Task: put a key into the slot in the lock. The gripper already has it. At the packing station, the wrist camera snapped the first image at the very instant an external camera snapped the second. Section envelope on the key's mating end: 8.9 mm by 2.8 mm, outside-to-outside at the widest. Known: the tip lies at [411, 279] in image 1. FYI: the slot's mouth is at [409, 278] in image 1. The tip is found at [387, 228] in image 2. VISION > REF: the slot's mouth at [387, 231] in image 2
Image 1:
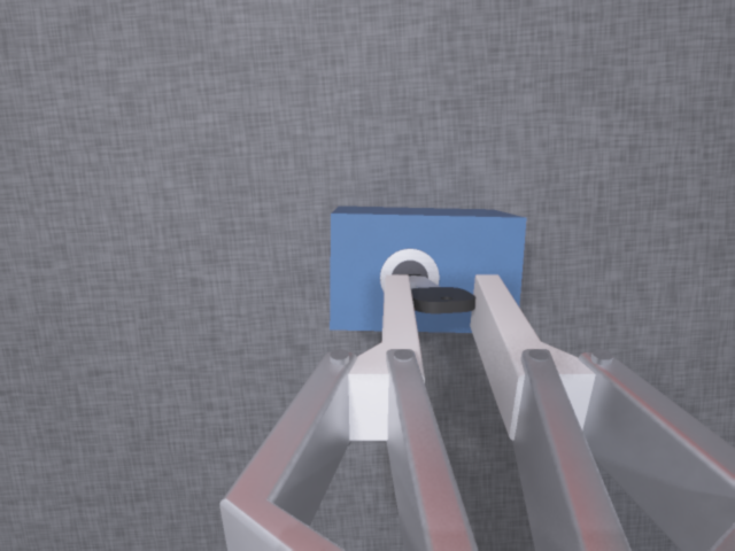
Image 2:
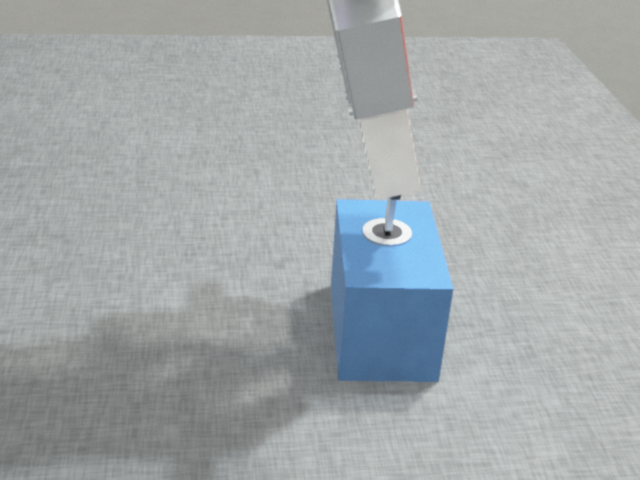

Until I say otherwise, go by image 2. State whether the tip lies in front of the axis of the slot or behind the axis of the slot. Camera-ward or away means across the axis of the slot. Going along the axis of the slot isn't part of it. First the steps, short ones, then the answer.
Image 2: tip at [387, 228], slot at [387, 231]
Image 1: tip at [411, 279], slot at [409, 278]
Let g be the gap along the axis, d the offset away from image 2's camera, and s the offset to the right in image 2
s ≈ 0.1 mm
In image 2 it looks 1.0 mm out along the axis: 0.85 g + 0.52 d = 1.0
In image 1 it looks 0.7 mm across the axis (right is positive): -0.84 d + 0.55 s = 0.7
Solving: g = 1.6 mm, d = -0.8 mm
Answer: in front
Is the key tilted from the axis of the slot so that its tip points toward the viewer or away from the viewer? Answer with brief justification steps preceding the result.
If it were straight, the key would be seen about 59° from end-on
It's seen about 48° from end-on
Its back end leans 59 - 48 = 11° toward the viewer, so its tip points away from the viewer
Answer: away
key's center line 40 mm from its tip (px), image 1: [445, 303]
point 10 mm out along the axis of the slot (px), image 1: [411, 283]
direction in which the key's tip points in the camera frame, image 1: [-0.19, -0.19, 0.96]
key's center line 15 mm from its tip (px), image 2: [390, 205]
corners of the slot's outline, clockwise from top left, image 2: [382, 225], [389, 226], [391, 236], [384, 236]
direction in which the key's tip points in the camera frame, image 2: [-0.05, 0.73, 0.69]
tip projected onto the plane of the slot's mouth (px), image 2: [387, 231]
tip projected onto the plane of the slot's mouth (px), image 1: [411, 278]
